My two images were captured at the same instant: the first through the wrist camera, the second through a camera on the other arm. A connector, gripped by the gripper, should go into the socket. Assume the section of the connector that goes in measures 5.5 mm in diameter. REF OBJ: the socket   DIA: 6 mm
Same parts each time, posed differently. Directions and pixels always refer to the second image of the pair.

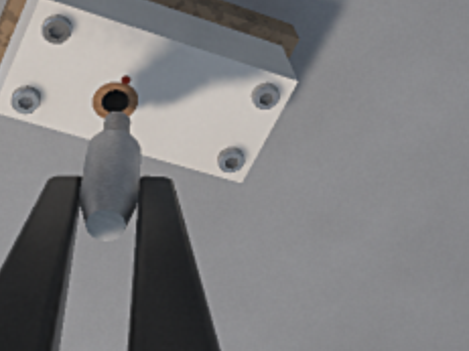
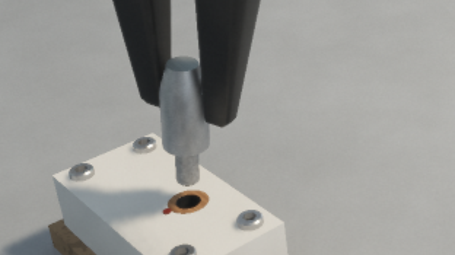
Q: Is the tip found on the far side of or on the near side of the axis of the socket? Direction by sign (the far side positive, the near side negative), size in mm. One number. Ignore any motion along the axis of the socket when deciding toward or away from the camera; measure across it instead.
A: 1.1
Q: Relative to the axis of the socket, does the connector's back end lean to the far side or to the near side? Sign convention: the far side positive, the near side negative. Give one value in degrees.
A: -5
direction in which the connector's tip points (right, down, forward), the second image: [-0.08, 0.86, 0.50]

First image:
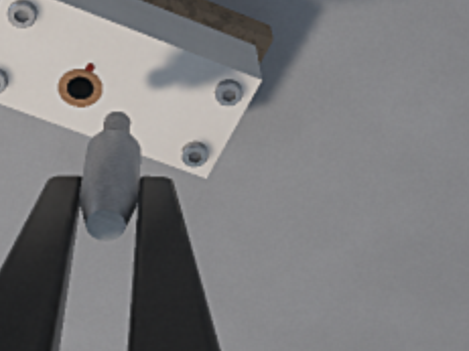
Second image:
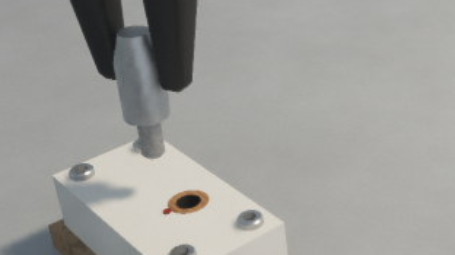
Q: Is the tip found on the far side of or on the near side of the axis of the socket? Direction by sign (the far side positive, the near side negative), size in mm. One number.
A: 6.5
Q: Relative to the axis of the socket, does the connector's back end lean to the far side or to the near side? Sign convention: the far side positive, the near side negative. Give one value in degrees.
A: 0
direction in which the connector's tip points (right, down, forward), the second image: [0.02, 0.89, 0.45]

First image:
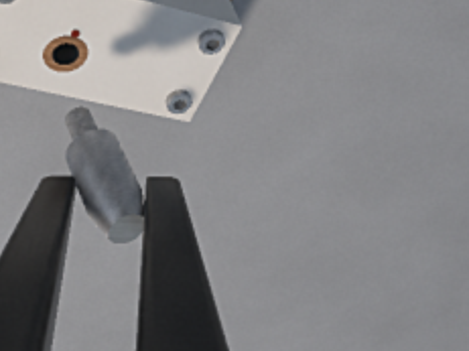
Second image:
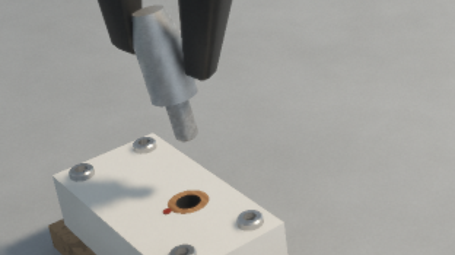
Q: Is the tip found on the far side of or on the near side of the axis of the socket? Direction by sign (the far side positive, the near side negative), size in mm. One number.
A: 3.7
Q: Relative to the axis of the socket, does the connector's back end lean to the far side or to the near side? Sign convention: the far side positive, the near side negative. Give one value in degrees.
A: 6
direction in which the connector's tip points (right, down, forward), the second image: [0.19, 0.90, 0.39]

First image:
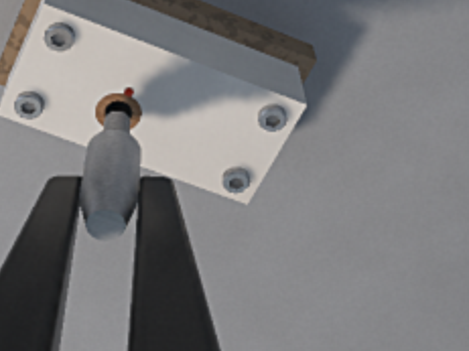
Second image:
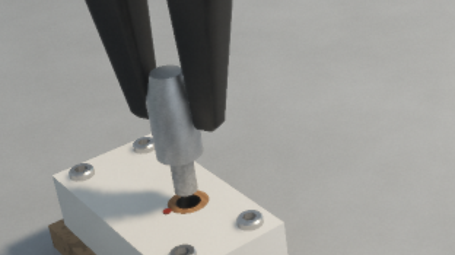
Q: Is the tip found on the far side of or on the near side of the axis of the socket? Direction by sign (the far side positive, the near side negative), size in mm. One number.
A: 0.0
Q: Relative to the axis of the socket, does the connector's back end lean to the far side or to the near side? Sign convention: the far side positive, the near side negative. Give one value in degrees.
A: 0
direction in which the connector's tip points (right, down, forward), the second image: [0.04, 0.89, 0.46]
